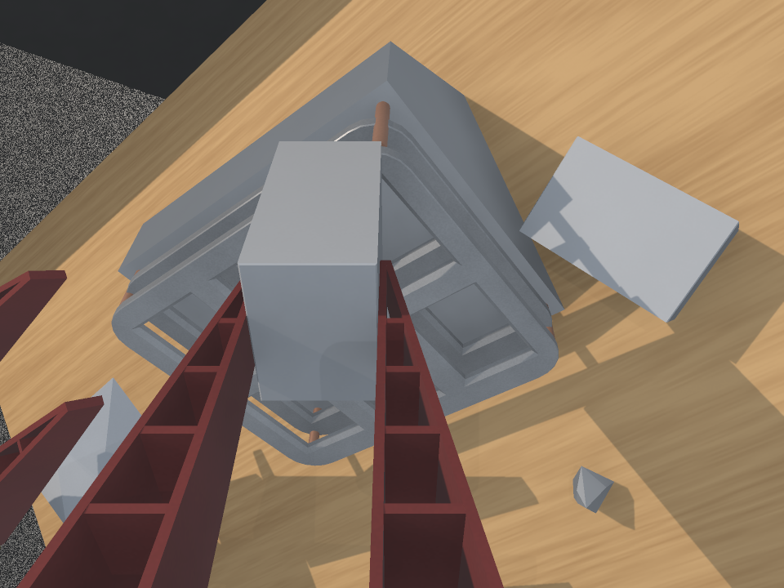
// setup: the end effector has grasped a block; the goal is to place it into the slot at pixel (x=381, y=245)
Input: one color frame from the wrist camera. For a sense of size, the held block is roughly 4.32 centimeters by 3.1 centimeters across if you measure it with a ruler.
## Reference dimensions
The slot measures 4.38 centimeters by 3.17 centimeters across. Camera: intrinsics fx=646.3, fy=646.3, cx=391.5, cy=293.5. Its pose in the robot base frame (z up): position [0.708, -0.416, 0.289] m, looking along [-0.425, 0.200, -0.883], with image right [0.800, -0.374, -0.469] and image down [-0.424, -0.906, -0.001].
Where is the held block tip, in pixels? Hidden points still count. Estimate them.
(334, 203)
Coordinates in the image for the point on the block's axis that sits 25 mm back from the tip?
(328, 244)
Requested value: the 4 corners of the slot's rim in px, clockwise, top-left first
(305, 225), (378, 178), (454, 264), (383, 302)
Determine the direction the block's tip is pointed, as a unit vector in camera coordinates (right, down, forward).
[0.00, -0.60, 0.80]
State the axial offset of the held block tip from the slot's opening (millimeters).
3
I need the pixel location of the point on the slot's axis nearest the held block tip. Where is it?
(381, 250)
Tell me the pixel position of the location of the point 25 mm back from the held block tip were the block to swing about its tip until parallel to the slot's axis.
(325, 251)
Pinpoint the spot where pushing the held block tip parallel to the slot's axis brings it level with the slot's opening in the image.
(335, 198)
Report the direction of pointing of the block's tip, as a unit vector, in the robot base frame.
[-0.09, 0.70, -0.71]
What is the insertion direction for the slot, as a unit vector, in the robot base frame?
[0.00, 0.75, -0.67]
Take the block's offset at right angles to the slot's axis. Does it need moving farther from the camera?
Yes.
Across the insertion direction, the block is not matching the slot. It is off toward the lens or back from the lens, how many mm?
Toward the lens, 17 mm.
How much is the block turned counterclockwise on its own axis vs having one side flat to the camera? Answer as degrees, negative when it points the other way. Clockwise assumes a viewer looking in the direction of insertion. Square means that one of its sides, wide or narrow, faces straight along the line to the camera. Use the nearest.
+10
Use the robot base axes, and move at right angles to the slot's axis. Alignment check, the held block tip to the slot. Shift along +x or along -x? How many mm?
1 mm +x
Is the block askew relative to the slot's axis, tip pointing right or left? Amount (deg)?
1° left
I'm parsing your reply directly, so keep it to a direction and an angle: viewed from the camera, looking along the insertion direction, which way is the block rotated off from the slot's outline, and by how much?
clockwise 37°
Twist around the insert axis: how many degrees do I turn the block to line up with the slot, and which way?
37°, counterclockwise
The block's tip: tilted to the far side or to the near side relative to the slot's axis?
Far side
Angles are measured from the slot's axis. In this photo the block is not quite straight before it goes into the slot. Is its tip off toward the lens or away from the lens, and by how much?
Away from the lens, 6°
